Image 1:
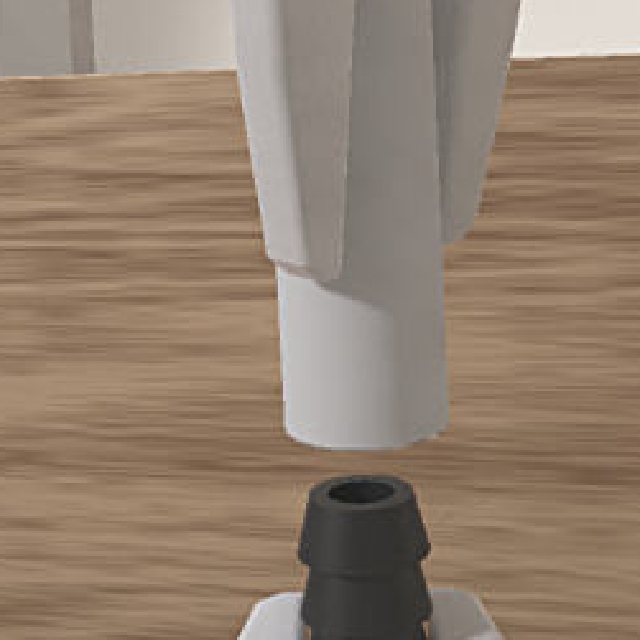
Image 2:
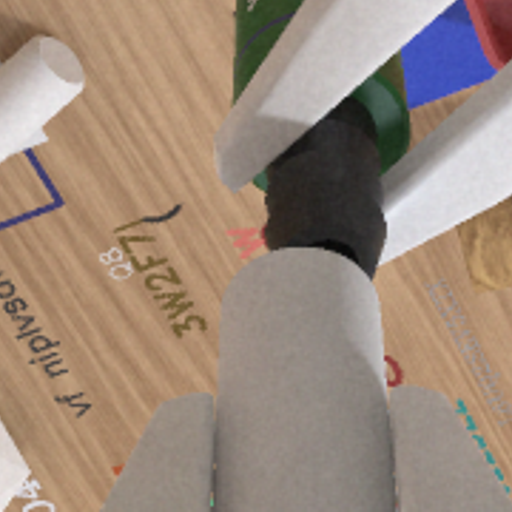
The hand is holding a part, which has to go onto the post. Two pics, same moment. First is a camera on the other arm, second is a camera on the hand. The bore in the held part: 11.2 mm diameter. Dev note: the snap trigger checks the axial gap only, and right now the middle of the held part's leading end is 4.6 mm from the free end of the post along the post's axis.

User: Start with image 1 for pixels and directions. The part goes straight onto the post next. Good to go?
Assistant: Not yet. Shift the part 1 mm left and 3 mm towards the camera. Then guide it straight on.
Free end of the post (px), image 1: (361, 492)
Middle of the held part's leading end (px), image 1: (367, 425)
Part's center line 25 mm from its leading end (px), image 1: (353, 124)
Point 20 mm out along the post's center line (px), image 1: (349, 248)
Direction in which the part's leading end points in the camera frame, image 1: [0.05, 0.99, 0.09]
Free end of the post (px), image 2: (327, 265)
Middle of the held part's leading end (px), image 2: (300, 310)
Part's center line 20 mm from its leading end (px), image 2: (304, 482)
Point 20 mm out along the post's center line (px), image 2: (335, 426)
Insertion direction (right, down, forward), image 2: [-0.04, -0.39, 0.92]
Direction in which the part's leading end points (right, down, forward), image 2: [-0.04, -0.39, 0.92]
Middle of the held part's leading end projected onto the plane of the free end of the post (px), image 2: (299, 276)
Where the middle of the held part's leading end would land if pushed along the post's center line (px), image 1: (369, 480)
